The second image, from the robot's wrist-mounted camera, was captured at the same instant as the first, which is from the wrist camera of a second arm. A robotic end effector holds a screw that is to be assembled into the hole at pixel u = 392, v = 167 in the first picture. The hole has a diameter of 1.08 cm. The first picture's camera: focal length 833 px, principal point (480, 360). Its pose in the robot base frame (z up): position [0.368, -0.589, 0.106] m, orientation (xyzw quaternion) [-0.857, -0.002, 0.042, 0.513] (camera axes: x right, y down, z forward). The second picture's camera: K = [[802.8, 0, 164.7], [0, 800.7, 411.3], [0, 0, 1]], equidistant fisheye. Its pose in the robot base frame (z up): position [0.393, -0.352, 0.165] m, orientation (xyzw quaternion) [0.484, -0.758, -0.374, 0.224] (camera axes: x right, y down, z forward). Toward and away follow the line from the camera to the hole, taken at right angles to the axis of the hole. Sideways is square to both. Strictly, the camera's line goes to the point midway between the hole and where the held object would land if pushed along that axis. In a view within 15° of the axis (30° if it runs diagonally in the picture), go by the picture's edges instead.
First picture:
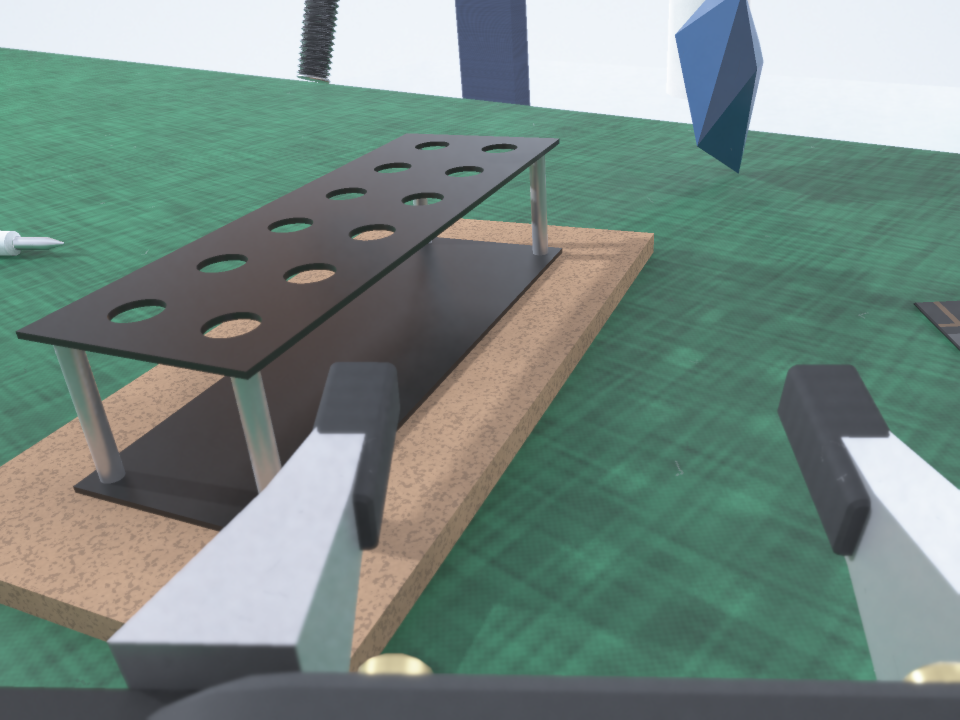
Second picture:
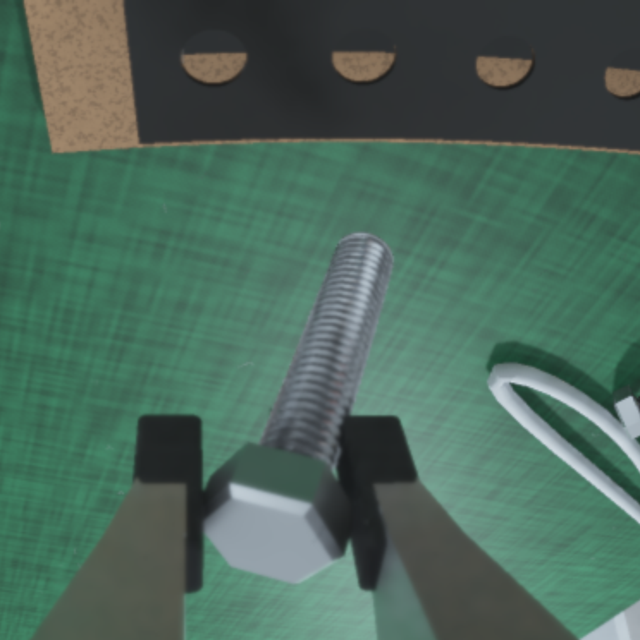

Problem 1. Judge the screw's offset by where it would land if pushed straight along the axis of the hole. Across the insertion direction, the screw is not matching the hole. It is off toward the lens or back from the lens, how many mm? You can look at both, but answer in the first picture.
Back from the lens, 14.9 mm.
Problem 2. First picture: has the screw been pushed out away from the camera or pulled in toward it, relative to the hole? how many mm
pushed out away from the camera, 14.9 mm
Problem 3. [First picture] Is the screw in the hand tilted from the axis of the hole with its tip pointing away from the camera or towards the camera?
towards
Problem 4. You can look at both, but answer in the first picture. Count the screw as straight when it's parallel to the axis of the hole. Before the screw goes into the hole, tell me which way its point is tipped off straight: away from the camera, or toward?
Toward
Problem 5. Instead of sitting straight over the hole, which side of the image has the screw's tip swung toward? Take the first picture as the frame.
Left
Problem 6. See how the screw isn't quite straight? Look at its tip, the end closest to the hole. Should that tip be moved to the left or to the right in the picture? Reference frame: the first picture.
Right
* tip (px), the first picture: (313, 80)
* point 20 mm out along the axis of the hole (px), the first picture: (384, 95)
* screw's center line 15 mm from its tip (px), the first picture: (319, 25)
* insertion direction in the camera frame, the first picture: [0.07, 0.88, 0.47]
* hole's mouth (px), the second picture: (364, 57)
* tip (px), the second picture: (364, 256)
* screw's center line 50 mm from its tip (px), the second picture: (284, 489)
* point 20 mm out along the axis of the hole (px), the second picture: (388, 117)
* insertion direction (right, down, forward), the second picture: [0.02, -0.78, 0.62]
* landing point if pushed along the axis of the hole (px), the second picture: (344, 173)
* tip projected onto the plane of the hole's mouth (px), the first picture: (326, 162)
